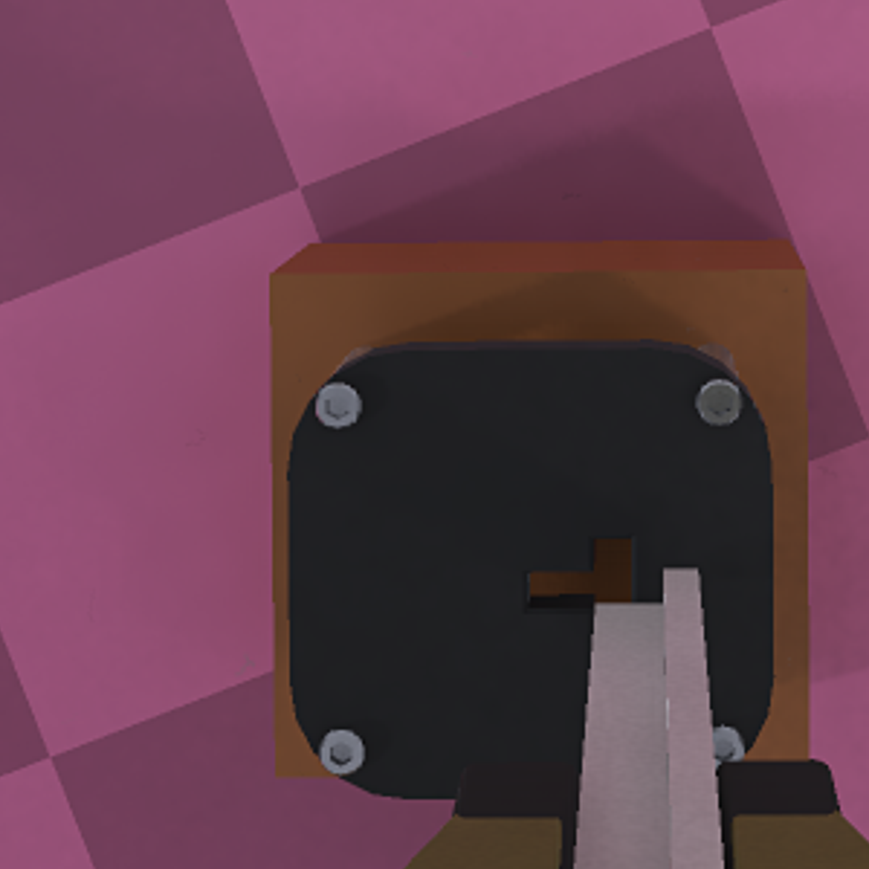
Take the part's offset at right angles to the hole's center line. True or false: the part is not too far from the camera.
False
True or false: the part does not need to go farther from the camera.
True
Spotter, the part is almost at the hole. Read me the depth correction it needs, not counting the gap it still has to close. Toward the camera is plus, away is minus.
+0.8 mm
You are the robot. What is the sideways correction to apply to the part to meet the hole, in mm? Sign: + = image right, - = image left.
-7.1 mm
